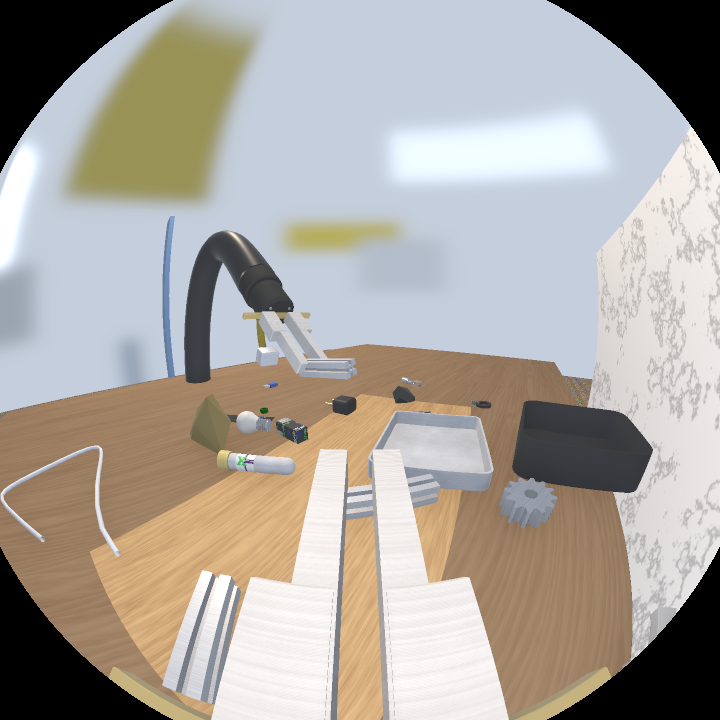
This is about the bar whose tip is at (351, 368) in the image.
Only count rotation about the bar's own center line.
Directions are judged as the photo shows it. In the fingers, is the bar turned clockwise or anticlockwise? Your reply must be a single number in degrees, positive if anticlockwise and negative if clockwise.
9
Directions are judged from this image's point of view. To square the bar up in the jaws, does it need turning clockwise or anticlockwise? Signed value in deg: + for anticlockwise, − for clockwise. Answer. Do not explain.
-9
